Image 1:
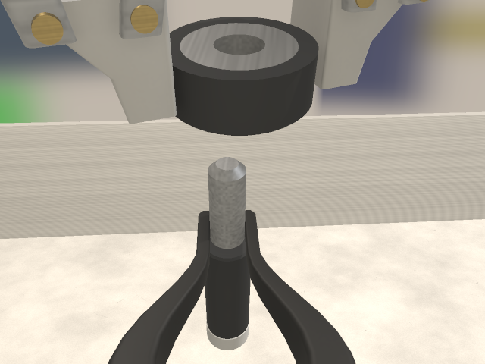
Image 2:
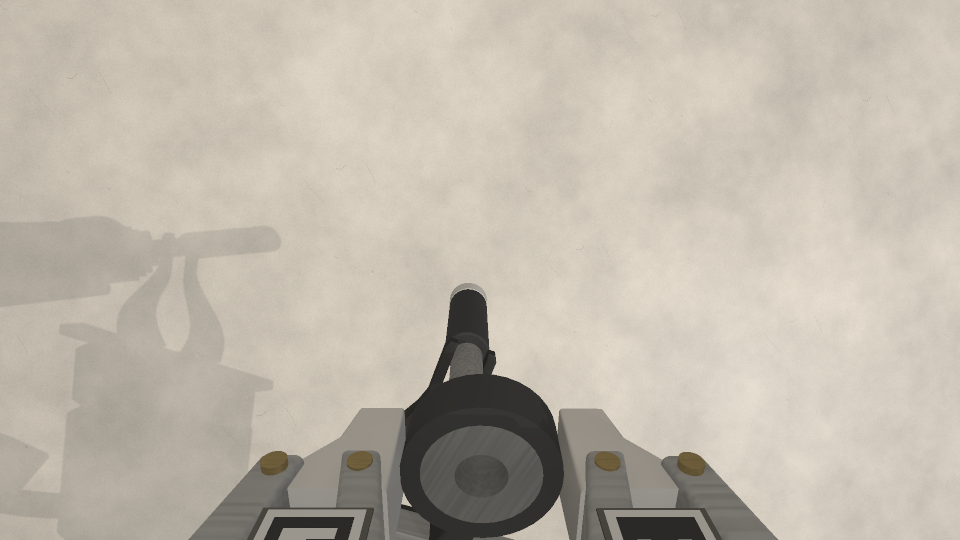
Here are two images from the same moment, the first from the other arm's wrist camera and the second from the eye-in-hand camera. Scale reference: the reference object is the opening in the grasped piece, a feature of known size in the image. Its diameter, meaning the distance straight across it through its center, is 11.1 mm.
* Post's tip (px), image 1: [227, 163]
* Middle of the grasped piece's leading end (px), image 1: [239, 97]
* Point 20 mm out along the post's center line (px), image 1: [226, 88]
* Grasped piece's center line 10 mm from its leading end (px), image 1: [239, 56]
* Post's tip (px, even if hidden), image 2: [465, 404]
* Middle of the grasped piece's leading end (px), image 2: [482, 435]
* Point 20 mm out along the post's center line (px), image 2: [464, 456]
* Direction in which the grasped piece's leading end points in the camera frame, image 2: [0.01, -0.35, 0.94]
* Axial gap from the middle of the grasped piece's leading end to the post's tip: 16.1 mm
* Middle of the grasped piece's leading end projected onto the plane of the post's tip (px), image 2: [481, 395]
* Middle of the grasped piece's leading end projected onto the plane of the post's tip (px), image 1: [238, 154]
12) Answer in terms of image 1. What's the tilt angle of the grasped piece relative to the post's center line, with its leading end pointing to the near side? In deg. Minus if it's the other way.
-2
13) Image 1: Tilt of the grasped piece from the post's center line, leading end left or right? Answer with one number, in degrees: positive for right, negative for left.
1
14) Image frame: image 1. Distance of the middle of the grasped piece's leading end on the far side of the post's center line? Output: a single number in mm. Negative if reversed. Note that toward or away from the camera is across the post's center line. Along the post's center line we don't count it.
3.8
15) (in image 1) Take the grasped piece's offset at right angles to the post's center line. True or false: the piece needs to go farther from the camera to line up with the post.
False
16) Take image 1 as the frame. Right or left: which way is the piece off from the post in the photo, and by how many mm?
Right, 2.8 mm
